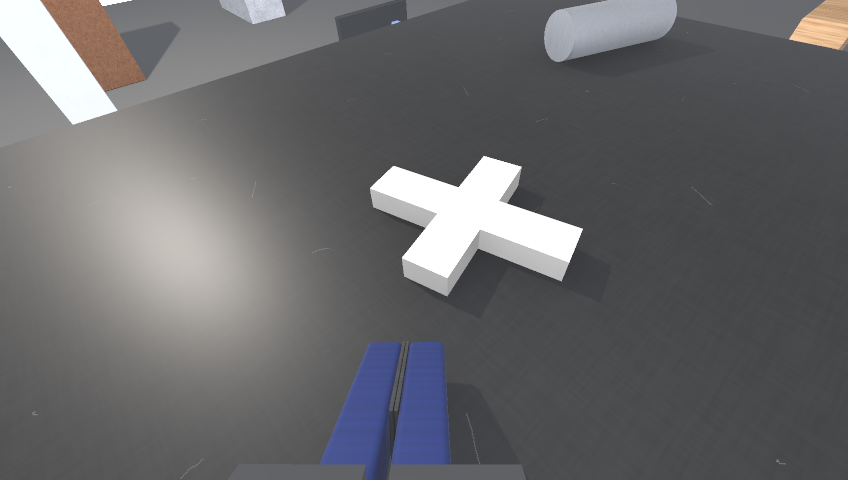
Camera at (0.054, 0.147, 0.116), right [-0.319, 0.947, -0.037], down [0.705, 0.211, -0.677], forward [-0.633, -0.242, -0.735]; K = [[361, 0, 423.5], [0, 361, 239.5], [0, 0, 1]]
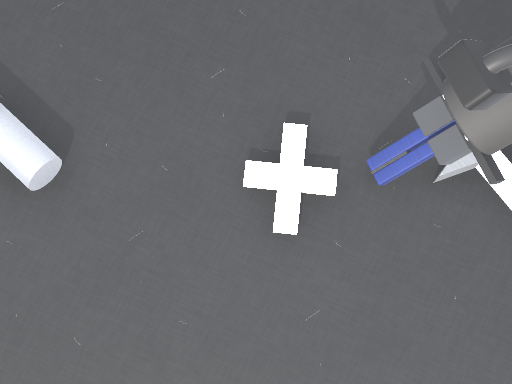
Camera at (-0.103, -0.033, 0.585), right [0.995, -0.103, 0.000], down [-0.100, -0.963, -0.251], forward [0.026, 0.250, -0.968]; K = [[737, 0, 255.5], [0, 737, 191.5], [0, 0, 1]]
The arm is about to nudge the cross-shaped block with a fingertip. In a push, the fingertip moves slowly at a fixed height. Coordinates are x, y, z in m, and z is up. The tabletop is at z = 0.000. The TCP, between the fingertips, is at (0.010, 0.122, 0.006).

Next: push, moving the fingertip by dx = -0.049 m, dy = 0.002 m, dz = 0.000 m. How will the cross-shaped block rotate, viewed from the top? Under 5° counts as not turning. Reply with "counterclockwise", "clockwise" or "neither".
neither

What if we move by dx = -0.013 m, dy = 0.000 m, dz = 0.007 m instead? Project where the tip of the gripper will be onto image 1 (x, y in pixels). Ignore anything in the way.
(420, 313)

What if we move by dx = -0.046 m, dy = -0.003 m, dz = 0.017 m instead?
(440, 221)
